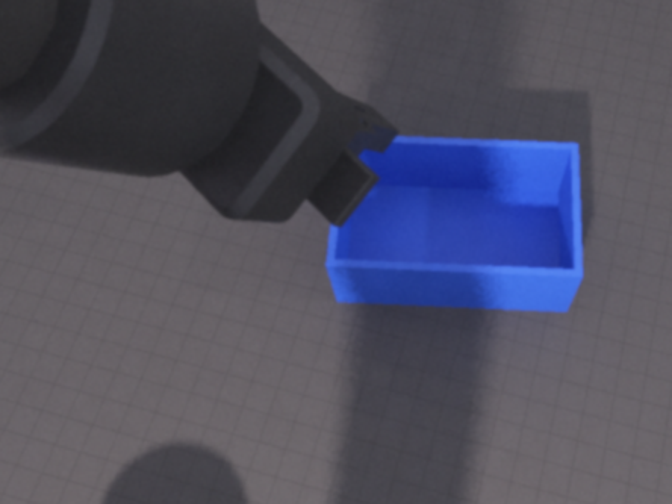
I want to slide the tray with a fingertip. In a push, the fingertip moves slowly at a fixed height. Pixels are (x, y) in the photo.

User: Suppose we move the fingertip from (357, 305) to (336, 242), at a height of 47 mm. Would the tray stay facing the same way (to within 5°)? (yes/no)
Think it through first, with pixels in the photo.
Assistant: In the photo, it goes mostly up.
The center of mass is at (455, 228). Projected to the push's height, it's at (456, 209).
The push's line passes left of the center of mass.
Pushing up, left of the center of mass, turns it clockwise.
Answer: no
